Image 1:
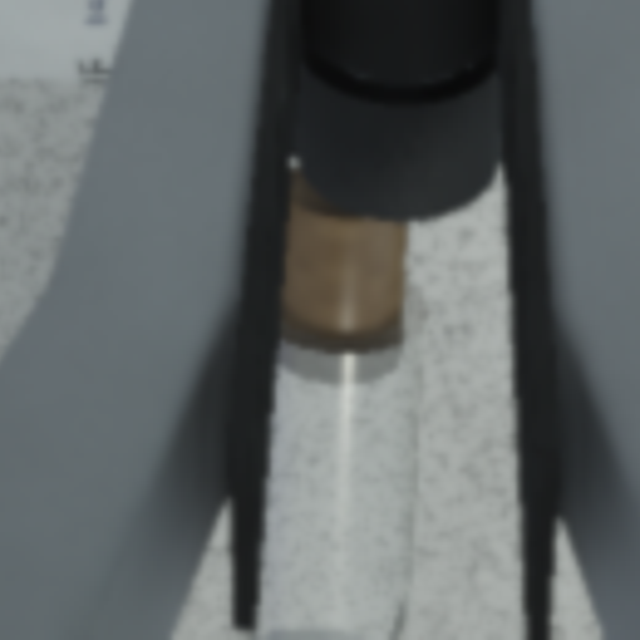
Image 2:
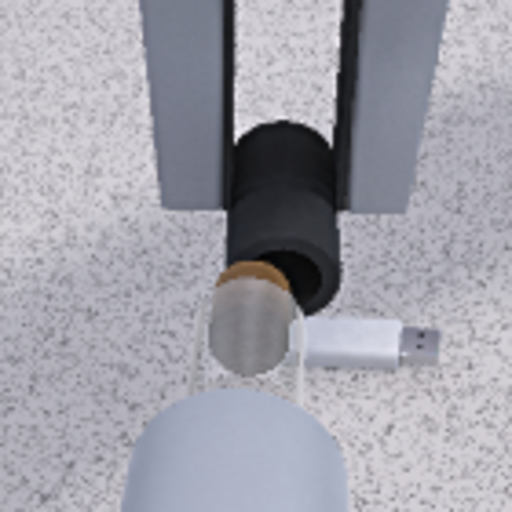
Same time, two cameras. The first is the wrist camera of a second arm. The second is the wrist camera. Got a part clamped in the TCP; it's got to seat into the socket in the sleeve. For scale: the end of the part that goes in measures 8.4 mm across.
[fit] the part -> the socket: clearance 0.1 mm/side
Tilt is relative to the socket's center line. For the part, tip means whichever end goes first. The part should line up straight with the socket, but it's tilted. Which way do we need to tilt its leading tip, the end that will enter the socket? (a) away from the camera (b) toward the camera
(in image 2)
b
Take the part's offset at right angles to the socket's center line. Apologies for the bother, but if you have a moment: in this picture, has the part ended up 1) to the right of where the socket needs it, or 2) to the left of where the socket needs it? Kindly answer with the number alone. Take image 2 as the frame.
2
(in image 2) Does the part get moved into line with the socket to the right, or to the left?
right
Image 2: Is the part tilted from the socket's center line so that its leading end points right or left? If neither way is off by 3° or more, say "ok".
ok
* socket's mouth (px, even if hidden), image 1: (398,155)
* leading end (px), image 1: (343,187)
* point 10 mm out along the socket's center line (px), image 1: (396,280)
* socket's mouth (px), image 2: (283,279)
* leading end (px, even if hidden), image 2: (252,293)
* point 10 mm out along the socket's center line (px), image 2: (283,339)
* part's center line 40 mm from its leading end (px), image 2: (236,496)
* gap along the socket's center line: 3 mm
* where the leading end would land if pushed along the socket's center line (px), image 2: (252,278)
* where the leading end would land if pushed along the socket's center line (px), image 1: (344,153)
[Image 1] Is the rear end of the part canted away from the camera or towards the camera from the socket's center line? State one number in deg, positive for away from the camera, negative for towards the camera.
-14
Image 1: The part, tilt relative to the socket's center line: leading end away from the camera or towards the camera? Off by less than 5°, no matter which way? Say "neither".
away
